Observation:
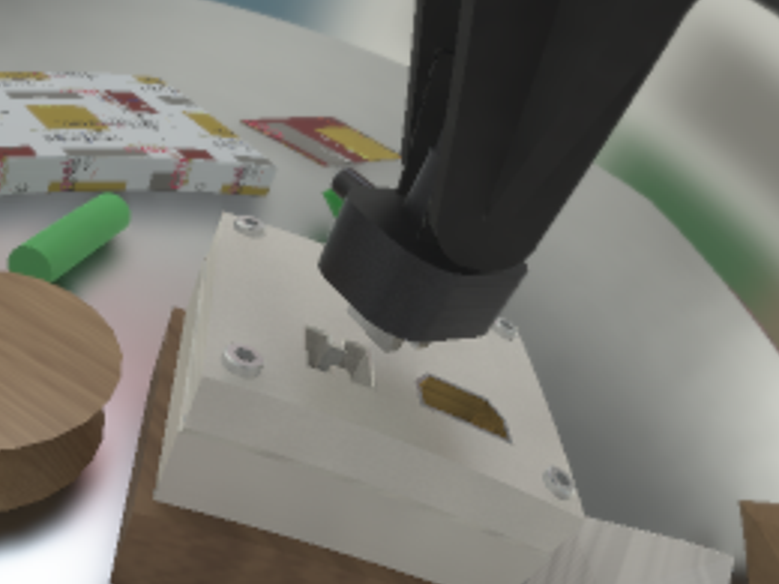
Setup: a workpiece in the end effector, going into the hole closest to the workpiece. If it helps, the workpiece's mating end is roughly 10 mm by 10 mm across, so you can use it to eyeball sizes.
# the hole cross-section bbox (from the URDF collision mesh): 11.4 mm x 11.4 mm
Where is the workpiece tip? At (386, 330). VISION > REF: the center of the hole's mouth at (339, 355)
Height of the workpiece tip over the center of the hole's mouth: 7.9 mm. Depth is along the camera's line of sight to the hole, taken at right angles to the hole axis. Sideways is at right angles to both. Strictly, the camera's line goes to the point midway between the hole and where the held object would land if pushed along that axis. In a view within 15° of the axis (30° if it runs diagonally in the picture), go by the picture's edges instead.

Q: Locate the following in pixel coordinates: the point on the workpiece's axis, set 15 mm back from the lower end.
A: (427, 257)

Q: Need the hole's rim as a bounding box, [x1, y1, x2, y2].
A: [306, 328, 373, 385]

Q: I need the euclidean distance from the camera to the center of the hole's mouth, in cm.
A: 12.0 cm

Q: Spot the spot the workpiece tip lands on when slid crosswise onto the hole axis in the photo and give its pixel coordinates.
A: (359, 319)

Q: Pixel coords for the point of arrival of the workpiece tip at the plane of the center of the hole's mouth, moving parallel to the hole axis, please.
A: (365, 366)

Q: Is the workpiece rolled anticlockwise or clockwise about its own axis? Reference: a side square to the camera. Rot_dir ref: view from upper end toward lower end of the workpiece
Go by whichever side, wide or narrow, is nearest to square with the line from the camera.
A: Clockwise

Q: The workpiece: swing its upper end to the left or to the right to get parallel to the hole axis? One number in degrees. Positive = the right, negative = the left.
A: 1

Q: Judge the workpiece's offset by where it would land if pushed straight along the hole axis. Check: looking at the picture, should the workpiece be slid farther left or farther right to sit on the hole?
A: Farther left

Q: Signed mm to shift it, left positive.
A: 4.5 mm

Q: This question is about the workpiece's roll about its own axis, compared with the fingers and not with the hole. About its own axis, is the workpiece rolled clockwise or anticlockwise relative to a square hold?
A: Anticlockwise

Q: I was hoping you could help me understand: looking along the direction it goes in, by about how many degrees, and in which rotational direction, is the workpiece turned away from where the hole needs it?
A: 37° counterclockwise

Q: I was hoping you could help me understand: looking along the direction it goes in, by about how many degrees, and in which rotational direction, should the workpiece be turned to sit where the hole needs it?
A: 37° clockwise
